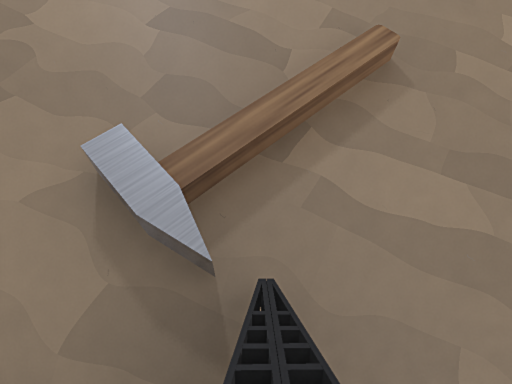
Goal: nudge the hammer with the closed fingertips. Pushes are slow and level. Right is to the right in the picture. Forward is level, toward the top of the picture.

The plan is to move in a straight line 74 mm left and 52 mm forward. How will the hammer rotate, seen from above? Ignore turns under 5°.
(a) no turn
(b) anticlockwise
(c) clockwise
c

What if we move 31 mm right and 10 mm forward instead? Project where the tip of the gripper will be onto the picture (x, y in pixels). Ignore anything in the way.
[342, 263]

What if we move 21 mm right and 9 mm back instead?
[322, 315]

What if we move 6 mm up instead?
[266, 285]
